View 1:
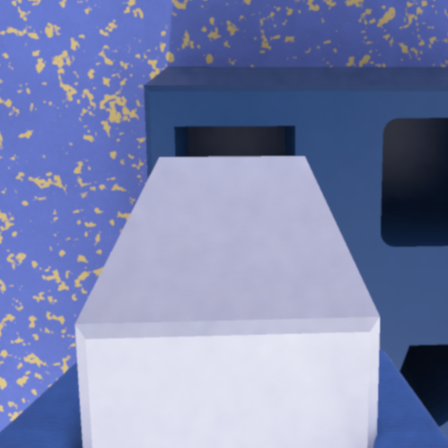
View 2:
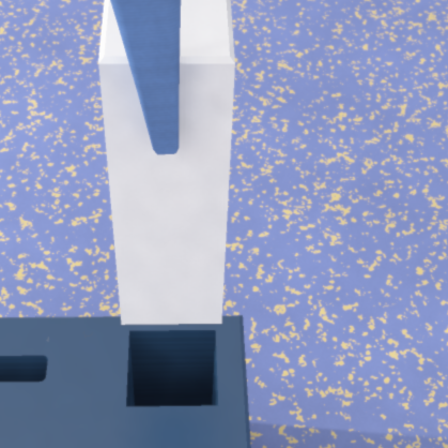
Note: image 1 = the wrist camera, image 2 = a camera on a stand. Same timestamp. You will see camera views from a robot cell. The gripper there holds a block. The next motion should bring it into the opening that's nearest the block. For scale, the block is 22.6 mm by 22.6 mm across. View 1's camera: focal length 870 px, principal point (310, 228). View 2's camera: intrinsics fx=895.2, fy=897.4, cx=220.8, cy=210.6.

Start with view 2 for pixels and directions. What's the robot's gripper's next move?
It's lined up and straight, so push it straight in.
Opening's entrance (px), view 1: (236, 185)
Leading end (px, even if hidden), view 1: (233, 225)
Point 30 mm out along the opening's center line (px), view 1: (235, 220)
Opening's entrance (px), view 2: (172, 367)
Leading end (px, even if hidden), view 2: (171, 286)
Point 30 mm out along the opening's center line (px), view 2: (171, 296)
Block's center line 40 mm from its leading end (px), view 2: (169, 164)
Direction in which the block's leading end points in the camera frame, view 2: [-0.03, 0.68, 0.73]
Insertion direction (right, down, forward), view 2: [-0.03, 0.68, 0.73]
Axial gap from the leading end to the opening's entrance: 33.7 mm
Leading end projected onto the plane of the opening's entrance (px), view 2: (172, 366)
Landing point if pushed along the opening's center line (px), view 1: (234, 184)
